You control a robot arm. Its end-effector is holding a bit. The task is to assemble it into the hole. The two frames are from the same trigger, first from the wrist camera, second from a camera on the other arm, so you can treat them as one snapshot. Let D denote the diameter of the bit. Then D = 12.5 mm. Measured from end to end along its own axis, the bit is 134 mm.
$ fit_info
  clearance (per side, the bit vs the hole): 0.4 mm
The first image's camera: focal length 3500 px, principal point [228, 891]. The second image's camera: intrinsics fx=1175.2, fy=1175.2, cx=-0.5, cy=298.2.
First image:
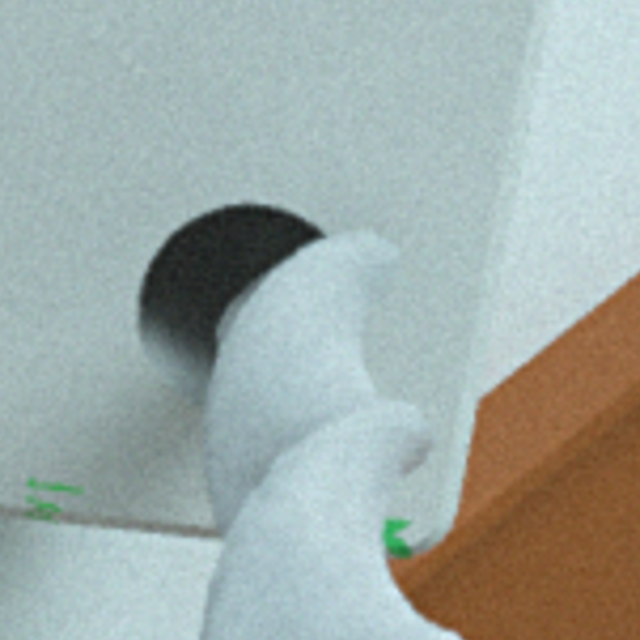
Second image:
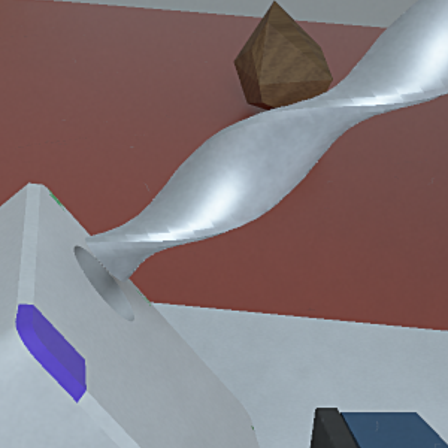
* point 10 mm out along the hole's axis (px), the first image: [262, 363]
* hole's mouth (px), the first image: [246, 311]
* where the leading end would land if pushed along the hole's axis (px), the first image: [303, 285]
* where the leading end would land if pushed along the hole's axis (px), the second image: [90, 272]
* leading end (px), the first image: [308, 299]
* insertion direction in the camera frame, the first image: [-0.09, -0.45, 0.89]
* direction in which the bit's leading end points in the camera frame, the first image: [0.00, -0.44, 0.90]
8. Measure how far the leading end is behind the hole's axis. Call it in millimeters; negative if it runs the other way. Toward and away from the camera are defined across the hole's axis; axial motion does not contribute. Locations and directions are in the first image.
-0.3
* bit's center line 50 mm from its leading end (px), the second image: [433, 48]
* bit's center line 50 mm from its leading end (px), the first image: [331, 606]
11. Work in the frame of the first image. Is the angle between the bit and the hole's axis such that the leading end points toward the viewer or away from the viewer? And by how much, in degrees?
away, 2 degrees
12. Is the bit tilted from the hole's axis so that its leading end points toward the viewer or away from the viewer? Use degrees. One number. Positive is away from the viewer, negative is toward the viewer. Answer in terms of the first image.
+2
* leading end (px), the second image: [106, 260]
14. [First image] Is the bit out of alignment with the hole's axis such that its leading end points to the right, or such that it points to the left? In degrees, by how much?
right, 5 degrees
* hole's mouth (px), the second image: [104, 283]
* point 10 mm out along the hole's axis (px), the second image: [160, 240]
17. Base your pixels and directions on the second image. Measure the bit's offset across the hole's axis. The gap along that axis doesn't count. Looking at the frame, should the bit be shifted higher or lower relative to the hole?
Lower
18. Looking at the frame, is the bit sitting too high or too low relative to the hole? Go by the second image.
Too high
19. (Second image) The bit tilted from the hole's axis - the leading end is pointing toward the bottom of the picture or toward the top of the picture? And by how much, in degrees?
up, 5 degrees
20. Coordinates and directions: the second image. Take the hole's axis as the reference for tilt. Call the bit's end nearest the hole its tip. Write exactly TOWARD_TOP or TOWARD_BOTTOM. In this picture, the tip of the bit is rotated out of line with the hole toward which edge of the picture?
TOWARD_TOP
